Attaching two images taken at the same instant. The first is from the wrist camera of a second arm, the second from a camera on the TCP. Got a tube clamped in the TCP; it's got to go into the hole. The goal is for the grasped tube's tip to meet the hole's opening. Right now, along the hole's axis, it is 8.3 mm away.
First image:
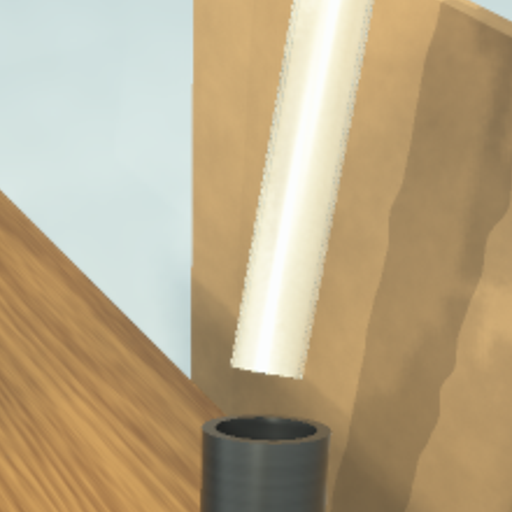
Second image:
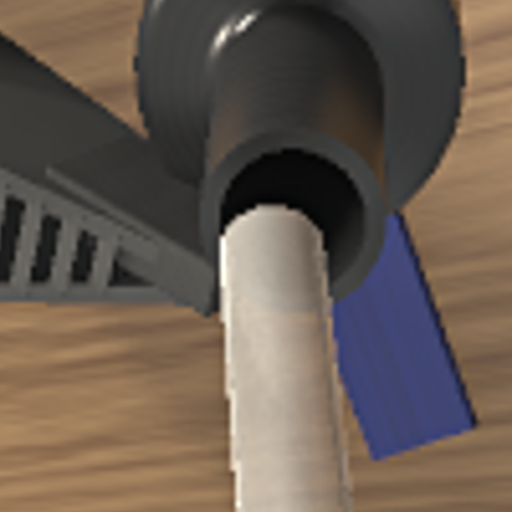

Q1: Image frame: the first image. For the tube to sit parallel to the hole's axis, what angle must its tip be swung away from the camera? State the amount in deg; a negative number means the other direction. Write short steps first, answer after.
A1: If it were straight, the tube would be seen about 81° from end-on
It's seen about 89° from end-on
Its rear end leans 89 - 81 = 8° away from the camera, so its tip points toward the camera
So: +8

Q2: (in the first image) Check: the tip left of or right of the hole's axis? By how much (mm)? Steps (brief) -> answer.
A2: Tip at (266, 372), hole at (266, 428)
Gap along the axis ≈ 8.3 mm
Pushed straight in, it lands at (264, 431)
Its miss has a component of 2.0 px left
Scale that way ≈ 7.01 px/mm
Offset = 2.0 / 7.01 = 0.3 mm
So: Left, 0.3 mm

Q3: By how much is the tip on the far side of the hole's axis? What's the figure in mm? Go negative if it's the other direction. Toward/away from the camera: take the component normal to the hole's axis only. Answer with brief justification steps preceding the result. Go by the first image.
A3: The first image: tip at (266, 372), hole at (266, 428)
The second image: tip at (271, 252), hole at (293, 223)
Let g be the gap along the axis, d the offset away from the first image's camera, and s the offset to the right in the first image
s ≈ -0.3 mm
In the first image it looks 7.6 mm out along the axis: 0.97 g + 0.22 d = 7.6
In the second image it looks -1.9 mm across the axis (right is positive): 0.95 d - 0.3 s = -1.9
Solving: g = 8.3 mm, d = -2.1 mm
So: -2.1
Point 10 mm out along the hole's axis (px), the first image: (269, 357)
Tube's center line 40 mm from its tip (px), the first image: (322, 60)
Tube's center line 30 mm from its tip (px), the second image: (291, 470)
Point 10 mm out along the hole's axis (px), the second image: (290, 271)
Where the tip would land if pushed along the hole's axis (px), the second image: (273, 213)
